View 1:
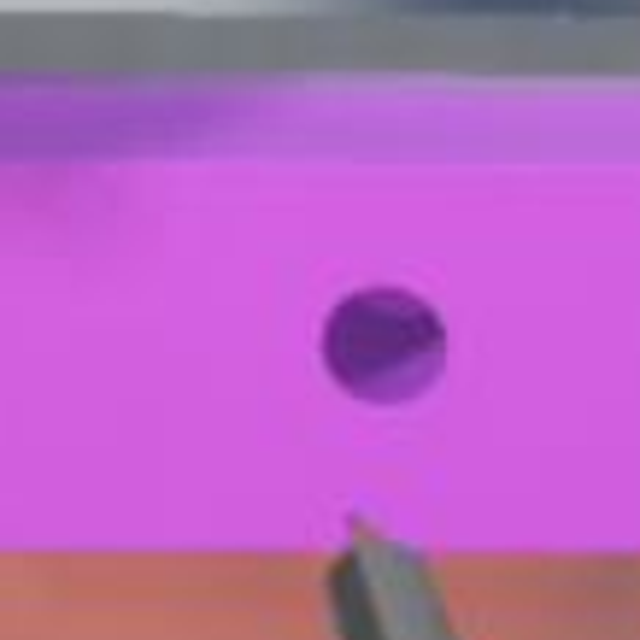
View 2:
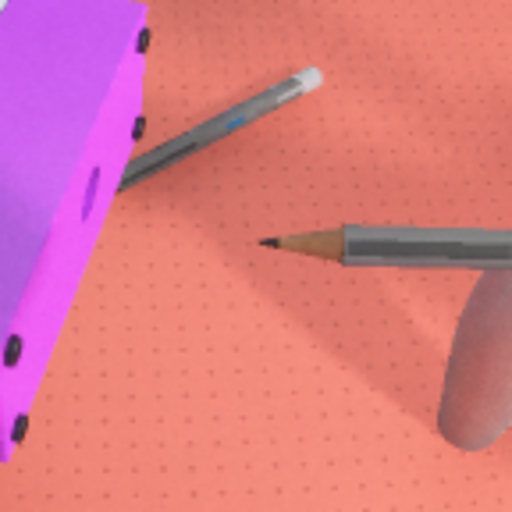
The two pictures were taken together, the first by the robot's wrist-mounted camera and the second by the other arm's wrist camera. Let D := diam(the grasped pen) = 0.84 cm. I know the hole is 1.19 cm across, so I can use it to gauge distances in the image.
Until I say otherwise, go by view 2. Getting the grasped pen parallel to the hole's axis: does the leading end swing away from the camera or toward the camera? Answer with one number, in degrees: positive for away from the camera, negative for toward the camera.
4
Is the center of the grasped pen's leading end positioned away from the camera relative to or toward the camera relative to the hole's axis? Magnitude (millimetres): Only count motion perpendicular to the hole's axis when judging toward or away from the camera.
1.7 mm away
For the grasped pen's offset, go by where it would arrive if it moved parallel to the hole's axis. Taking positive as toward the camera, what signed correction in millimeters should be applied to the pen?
+1.7 mm
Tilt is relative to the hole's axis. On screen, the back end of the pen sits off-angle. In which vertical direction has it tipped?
Up
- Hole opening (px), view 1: [384, 346]
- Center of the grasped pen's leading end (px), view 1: [352, 517]
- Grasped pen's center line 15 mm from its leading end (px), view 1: [373, 581]
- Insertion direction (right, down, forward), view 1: [0.00, -0.42, 0.91]
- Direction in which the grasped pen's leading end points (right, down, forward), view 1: [-0.19, -0.35, 0.92]
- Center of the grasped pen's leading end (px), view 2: [258, 242]
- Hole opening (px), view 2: [90, 194]
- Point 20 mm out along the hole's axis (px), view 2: [185, 217]
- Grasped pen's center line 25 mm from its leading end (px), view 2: [381, 246]
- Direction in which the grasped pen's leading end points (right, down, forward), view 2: [-0.99, -0.04, 0.11]
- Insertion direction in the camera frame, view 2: [-0.96, -0.22, 0.18]
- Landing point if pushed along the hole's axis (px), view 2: [90, 201]
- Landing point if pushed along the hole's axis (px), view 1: [383, 368]
